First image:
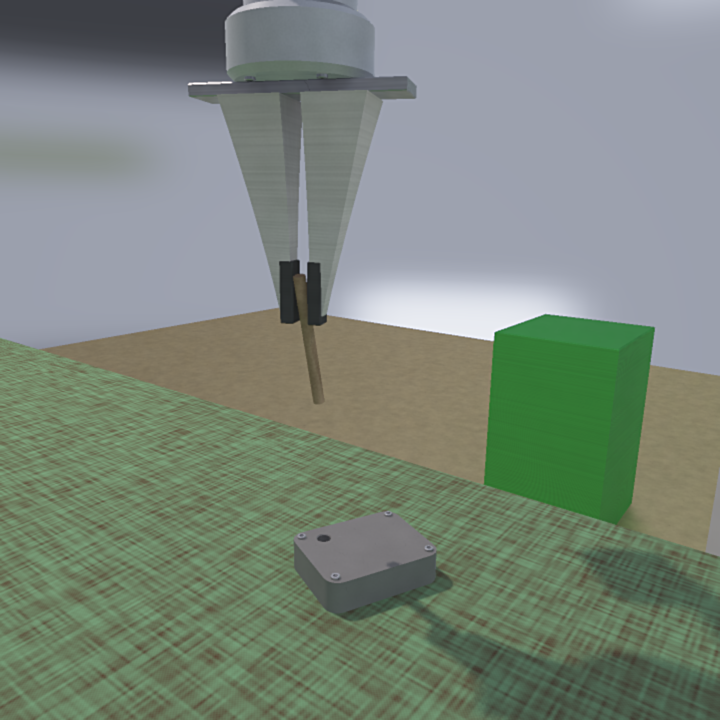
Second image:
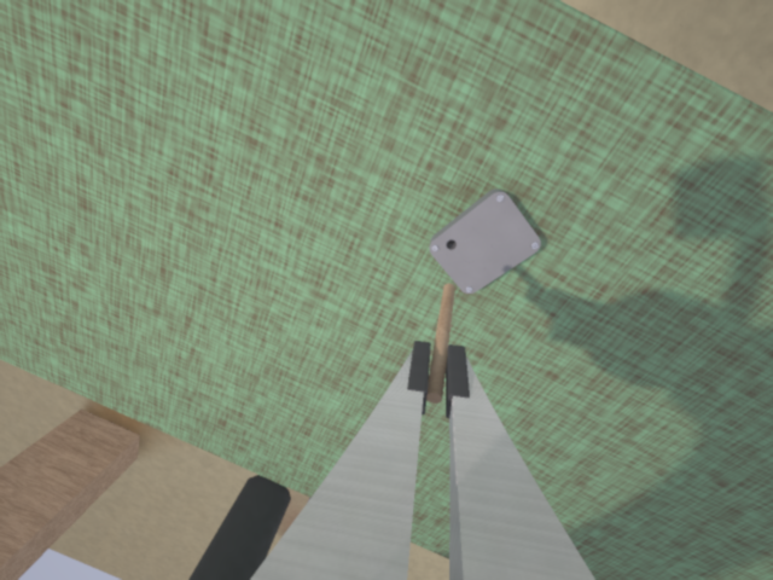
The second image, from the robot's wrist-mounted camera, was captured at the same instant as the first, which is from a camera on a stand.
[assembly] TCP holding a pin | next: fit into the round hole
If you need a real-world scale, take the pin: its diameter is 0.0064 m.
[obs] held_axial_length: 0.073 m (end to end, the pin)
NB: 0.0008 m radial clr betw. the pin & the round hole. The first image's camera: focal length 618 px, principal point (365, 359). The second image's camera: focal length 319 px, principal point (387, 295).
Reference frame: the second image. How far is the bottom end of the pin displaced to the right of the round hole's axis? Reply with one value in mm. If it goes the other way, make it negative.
-2.6
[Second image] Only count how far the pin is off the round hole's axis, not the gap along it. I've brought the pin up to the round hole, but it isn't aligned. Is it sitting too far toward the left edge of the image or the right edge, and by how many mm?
The left edge, 2.6 mm
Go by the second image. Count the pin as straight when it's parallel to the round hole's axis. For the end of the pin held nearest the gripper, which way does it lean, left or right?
left
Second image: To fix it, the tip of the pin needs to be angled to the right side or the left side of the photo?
It needs to be angled to the left side.
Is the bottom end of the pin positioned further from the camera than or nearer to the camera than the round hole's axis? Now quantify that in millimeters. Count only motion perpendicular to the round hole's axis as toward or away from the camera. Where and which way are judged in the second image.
Further, 0.6 mm
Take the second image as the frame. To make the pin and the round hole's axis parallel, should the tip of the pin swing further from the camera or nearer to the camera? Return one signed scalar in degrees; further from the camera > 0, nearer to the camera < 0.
+11
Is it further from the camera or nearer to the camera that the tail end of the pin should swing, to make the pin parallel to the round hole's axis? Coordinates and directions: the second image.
Nearer
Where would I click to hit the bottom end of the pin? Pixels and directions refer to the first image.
(318, 401)
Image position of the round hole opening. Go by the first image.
(323, 537)
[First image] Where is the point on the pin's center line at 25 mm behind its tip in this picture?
(312, 361)
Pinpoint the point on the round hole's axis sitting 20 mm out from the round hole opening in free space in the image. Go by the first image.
(323, 506)
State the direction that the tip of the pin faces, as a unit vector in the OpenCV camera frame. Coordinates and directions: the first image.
[0.10, 0.90, 0.42]
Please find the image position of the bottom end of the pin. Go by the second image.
(449, 288)
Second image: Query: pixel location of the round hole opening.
(451, 244)
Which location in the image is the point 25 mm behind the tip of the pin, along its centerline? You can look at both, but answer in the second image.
(445, 317)
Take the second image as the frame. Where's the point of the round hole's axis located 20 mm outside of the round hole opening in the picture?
(451, 252)
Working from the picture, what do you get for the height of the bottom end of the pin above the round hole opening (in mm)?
84.0 mm
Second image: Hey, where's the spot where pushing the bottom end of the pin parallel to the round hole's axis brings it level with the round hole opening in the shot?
(448, 245)
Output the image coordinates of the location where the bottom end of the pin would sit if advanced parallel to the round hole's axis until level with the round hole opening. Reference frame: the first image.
(319, 538)
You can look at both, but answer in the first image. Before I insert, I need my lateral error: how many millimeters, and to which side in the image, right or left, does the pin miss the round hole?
2.6 mm, left
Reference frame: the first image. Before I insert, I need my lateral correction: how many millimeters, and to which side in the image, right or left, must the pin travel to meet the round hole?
2.6 mm, right
